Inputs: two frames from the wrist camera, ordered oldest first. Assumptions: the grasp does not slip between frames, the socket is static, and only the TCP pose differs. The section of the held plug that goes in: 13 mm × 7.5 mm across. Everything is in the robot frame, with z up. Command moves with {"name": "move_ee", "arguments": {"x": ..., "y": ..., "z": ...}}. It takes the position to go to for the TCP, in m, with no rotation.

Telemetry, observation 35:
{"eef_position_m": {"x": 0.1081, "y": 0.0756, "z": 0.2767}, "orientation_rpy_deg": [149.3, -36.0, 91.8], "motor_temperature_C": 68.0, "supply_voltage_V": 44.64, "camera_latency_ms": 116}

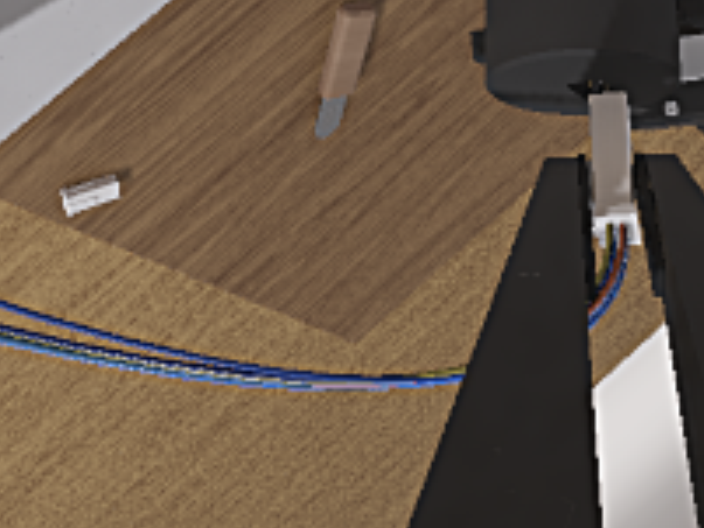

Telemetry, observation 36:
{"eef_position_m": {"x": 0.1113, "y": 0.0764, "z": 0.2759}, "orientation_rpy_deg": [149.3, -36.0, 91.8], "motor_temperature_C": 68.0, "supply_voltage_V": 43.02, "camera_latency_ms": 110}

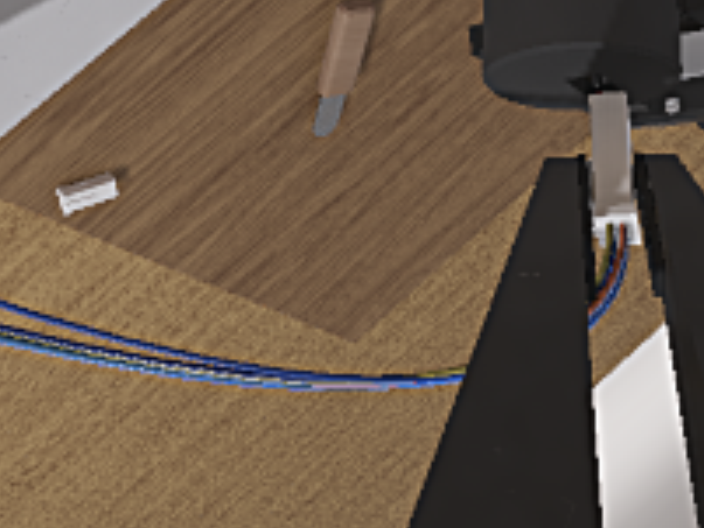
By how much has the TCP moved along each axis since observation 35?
{"x": 0.0032, "y": 0.0008, "z": -0.0008}
